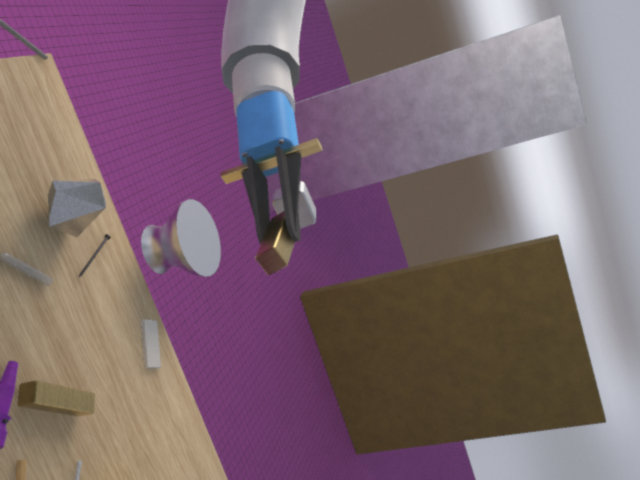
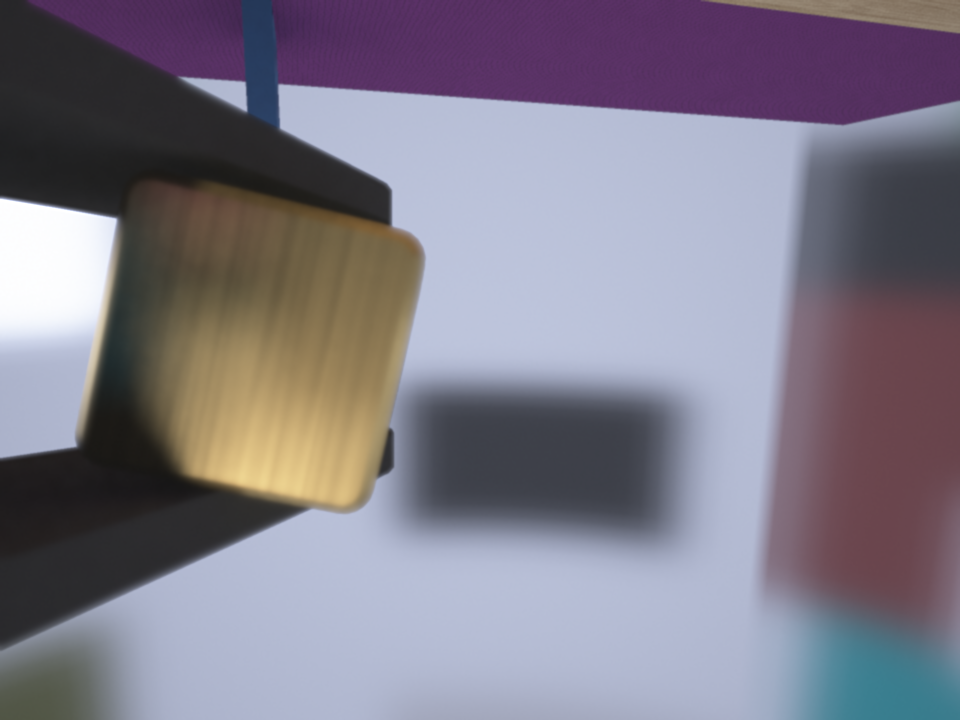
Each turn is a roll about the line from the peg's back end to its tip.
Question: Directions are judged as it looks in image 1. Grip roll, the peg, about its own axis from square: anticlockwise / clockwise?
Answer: anticlockwise
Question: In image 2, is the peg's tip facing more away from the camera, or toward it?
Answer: away
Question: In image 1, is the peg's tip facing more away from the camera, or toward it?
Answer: toward
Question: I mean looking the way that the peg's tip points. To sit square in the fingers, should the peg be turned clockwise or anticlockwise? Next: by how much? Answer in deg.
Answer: 13° anticlockwise
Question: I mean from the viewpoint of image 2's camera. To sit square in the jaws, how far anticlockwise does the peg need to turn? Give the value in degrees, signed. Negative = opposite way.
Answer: +13
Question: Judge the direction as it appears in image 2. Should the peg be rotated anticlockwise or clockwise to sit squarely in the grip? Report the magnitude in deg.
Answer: 13° anticlockwise
